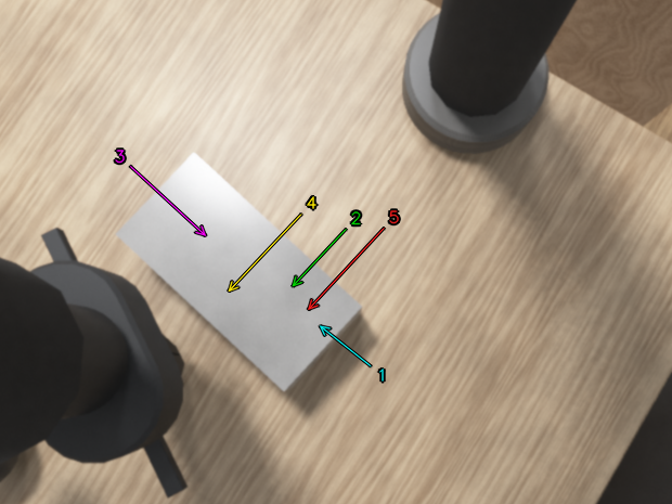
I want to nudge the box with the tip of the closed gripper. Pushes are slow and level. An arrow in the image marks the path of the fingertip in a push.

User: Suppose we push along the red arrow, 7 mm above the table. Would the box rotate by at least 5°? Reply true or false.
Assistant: true
